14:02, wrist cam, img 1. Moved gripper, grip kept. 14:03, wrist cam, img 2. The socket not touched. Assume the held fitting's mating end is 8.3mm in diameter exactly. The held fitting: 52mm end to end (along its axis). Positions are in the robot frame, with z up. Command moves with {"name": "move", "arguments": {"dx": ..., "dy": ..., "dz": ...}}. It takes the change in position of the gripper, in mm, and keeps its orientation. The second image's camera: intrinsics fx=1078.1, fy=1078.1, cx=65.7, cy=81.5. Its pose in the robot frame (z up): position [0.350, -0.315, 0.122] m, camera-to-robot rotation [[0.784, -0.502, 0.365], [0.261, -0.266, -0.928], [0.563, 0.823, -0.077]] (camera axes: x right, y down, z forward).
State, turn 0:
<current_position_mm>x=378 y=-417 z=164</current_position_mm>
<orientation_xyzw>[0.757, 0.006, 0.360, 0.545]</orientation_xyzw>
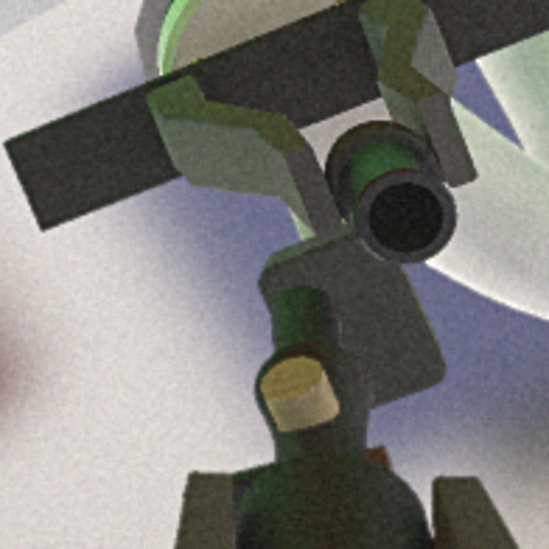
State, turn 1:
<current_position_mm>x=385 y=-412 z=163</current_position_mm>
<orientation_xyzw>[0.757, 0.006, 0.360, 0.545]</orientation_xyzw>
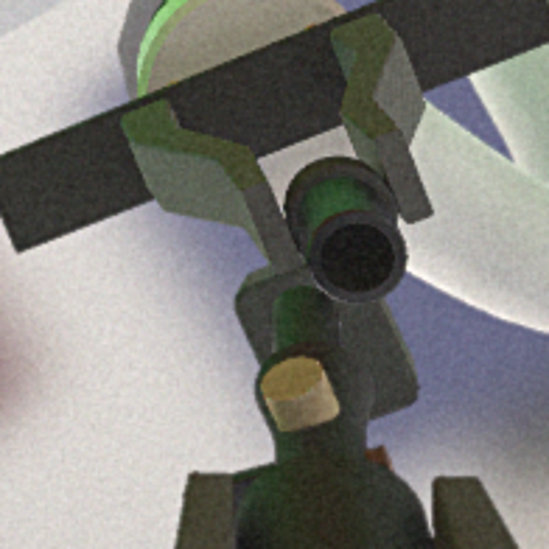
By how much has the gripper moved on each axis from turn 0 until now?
x=7 y=5 z=-1

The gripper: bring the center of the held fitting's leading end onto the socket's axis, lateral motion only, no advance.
{"name": "move", "arguments": {"dx": 7, "dy": 5, "dz": -1}}

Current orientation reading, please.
[0.757, 0.006, 0.360, 0.545]
